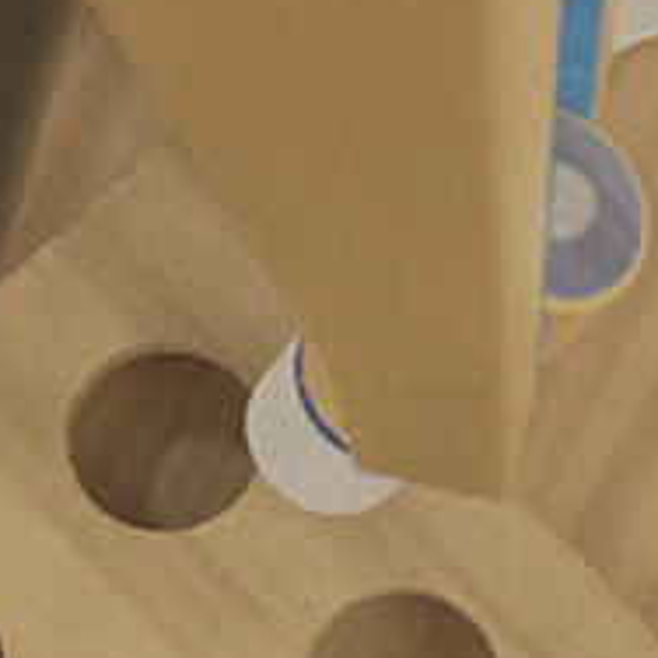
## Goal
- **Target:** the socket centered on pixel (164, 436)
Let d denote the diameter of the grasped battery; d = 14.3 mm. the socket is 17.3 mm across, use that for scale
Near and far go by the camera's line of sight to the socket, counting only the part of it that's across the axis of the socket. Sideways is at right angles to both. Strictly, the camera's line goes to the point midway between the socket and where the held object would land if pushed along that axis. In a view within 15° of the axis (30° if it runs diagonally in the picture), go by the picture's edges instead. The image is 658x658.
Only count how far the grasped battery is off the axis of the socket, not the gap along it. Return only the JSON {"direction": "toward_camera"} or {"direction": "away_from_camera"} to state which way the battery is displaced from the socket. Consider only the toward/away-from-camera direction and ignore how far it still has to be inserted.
{"direction": "toward_camera"}

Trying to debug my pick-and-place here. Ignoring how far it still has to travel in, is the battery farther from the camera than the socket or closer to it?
Closer

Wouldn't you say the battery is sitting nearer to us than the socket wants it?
Yes

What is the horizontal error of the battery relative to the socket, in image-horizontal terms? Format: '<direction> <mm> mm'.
right 12.8 mm

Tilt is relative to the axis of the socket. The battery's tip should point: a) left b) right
b

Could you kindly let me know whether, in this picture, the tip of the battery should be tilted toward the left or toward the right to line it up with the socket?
The tip should be tilted toward the right.
